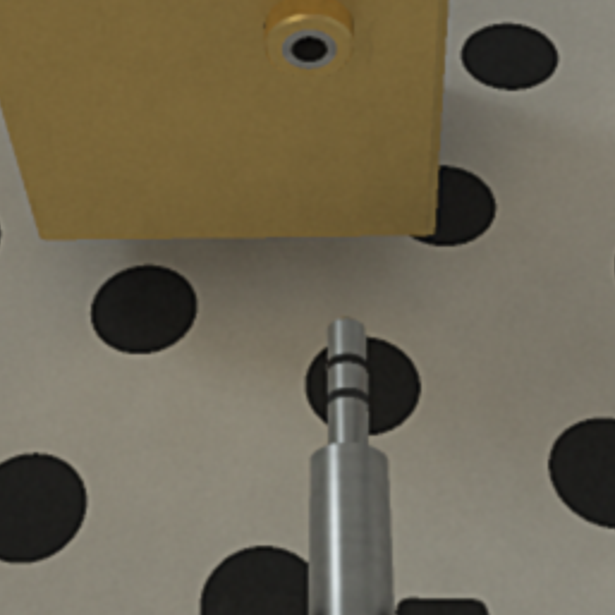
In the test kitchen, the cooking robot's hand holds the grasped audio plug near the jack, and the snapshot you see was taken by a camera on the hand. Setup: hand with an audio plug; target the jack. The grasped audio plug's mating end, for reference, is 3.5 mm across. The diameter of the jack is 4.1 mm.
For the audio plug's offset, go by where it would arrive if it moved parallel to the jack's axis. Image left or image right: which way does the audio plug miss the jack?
Image right
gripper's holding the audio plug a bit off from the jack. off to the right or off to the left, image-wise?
to the right
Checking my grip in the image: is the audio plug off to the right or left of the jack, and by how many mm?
Right, 3.4 mm
